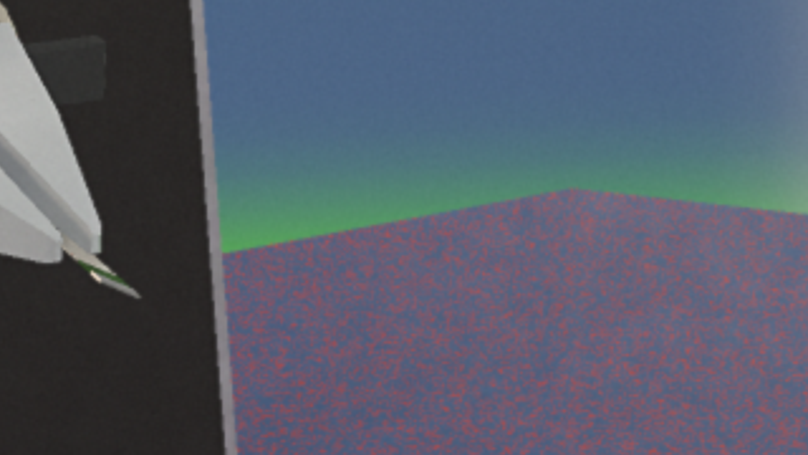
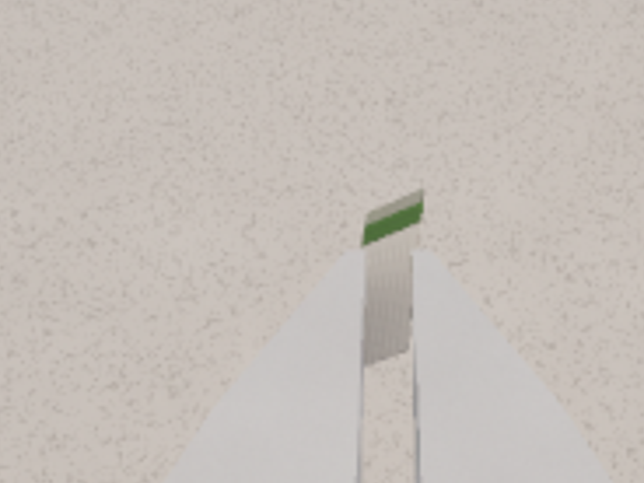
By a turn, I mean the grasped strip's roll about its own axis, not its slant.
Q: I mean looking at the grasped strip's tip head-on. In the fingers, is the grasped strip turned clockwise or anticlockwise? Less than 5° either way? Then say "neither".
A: Clockwise

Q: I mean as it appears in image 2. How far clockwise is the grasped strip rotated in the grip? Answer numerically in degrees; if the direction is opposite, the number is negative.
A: -30

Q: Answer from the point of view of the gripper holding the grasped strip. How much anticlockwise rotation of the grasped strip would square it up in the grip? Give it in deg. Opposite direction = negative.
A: -30

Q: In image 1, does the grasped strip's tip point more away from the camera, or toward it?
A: Toward
